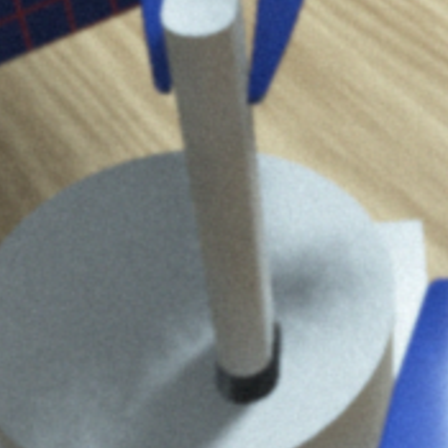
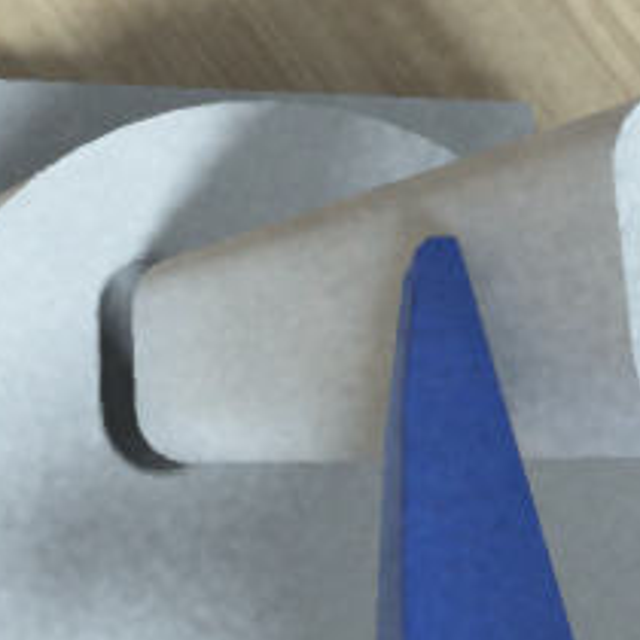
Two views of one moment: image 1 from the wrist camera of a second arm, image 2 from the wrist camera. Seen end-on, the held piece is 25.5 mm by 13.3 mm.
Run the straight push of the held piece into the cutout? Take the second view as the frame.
Yes. It's lined up and straight, so slide it straight in.
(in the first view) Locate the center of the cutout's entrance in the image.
(249, 356)
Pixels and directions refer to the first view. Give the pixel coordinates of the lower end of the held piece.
(246, 333)
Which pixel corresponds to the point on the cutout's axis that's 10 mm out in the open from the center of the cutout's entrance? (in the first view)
(246, 333)
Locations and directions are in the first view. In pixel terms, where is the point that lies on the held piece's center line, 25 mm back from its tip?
(237, 269)
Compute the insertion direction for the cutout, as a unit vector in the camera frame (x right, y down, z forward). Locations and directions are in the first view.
[-0.01, 0.73, 0.68]
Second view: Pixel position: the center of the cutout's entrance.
(158, 362)
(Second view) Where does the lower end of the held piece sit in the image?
(184, 358)
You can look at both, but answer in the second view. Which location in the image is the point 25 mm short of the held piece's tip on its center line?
(261, 345)
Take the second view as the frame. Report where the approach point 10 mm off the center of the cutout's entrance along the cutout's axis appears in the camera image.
(185, 357)
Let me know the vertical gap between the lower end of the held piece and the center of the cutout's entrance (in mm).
9.6
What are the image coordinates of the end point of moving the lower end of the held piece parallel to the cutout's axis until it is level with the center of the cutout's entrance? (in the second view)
(158, 363)
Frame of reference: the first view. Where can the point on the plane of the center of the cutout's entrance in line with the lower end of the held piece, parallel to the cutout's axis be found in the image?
(249, 356)
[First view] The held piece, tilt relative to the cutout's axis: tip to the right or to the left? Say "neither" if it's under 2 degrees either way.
neither
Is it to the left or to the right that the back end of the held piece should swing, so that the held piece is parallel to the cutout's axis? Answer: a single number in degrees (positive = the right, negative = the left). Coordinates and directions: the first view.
0
